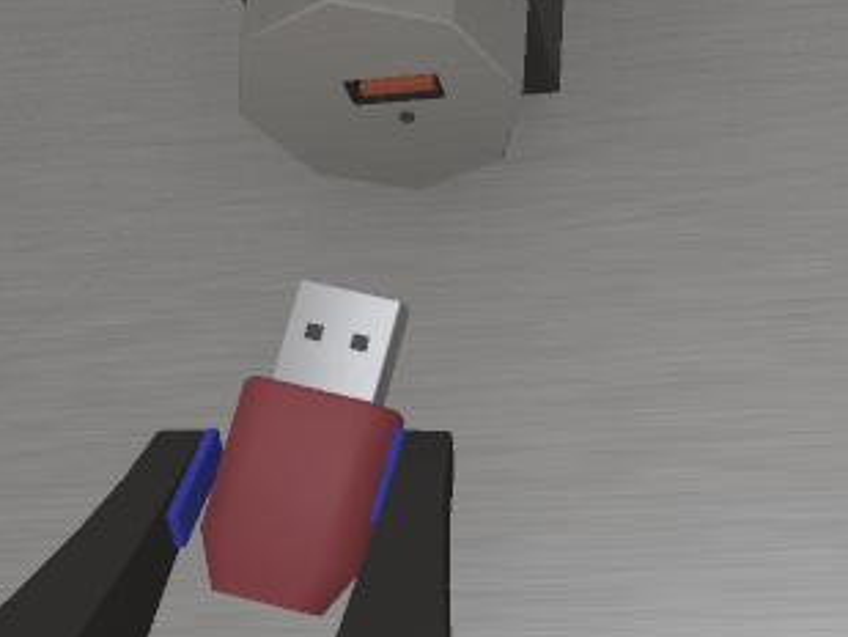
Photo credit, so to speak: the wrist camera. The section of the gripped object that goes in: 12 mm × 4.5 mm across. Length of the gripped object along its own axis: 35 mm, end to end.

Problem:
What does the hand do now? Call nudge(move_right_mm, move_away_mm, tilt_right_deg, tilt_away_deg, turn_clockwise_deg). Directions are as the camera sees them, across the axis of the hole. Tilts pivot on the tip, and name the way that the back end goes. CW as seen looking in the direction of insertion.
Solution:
nudge(1.5, 2.7, 9, -20, -8)

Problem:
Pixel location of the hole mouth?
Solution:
(394, 89)

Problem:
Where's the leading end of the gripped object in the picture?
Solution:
(356, 293)

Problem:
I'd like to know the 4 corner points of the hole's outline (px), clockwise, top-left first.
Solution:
(341, 81), (436, 72), (446, 97), (354, 105)

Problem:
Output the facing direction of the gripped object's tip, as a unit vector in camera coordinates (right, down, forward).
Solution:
[0.24, -0.96, 0.17]

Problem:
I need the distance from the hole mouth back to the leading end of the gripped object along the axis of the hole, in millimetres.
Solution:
32 mm

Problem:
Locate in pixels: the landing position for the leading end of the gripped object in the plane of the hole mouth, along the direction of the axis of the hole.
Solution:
(384, 73)

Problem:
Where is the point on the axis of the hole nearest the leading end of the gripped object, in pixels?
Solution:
(368, 307)
